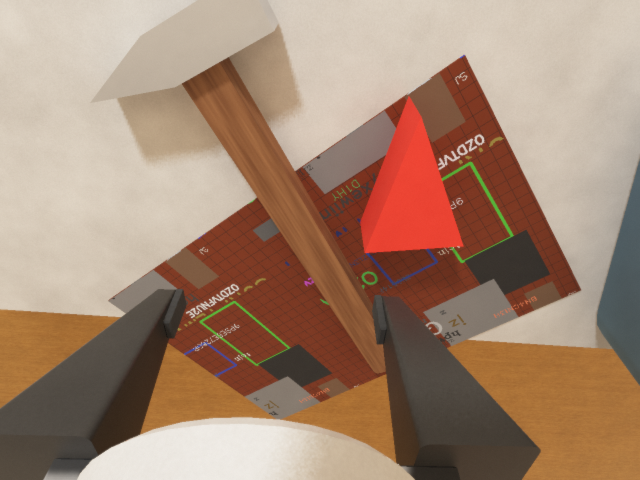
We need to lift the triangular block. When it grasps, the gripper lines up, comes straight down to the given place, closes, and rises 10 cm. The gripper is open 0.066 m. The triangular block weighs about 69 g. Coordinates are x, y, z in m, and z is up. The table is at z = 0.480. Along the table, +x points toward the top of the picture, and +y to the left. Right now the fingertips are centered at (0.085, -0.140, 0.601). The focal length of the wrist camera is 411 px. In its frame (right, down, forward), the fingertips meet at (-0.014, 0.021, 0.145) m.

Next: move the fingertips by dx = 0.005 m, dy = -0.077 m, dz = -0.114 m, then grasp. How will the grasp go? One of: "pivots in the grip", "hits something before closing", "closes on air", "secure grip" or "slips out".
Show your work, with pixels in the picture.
Open fingertips: (373, 152) and (487, 156)
Their height above the table: 0.007 m
Way in: clear.
The fingers overlap it by 0.027 m from their tips.
Width at the pads: 0.022 m
Once gripped, the pads press on it about 20° from head-on.
Weight: about 69 g
Center of mass: (410, 196), 0.022 m horizontally from the middle of where it's gripped
The pads can hold that.
Answer: secure grip
